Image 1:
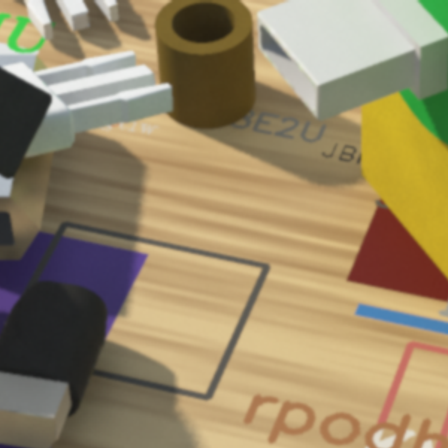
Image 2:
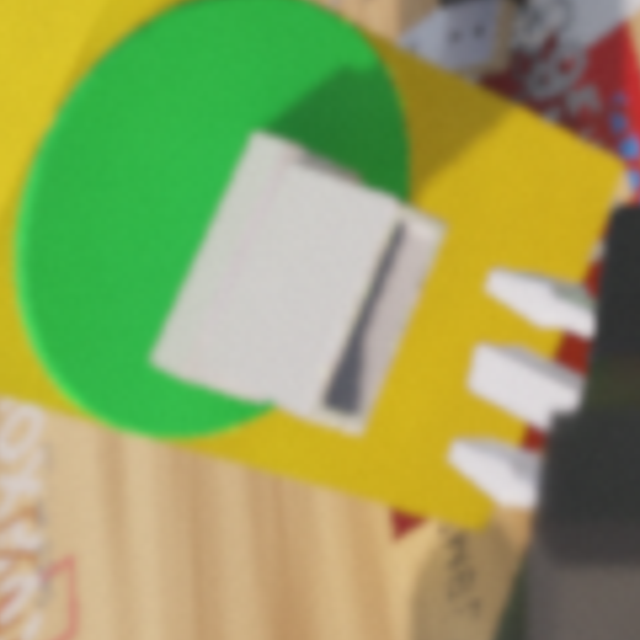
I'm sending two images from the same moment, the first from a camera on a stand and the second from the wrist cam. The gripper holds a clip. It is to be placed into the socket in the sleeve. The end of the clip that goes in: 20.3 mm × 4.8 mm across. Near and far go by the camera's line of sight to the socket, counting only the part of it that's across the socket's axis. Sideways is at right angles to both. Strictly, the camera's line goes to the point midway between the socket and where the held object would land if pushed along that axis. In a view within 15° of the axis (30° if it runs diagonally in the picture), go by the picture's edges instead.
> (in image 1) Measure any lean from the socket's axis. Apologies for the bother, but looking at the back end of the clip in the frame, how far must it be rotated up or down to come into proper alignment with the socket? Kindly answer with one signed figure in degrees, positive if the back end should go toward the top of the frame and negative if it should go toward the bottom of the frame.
-6.8°
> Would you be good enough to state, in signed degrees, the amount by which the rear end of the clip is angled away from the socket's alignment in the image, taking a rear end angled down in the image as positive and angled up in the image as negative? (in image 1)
-6.8°
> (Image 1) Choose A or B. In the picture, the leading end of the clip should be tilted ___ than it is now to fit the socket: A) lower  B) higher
B
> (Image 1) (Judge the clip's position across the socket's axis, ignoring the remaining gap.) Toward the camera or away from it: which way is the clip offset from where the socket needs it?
Toward
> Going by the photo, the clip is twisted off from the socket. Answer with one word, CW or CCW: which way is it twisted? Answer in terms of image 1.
CCW
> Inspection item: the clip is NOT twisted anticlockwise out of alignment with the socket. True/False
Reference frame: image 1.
False
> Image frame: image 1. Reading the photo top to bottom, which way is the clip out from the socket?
Toward the top
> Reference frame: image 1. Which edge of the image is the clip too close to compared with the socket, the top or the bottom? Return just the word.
top
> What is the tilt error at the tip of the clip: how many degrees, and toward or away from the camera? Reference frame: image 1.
3.4° away from the camera
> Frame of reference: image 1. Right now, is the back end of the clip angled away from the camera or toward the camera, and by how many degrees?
Toward the camera, 3.4 degrees
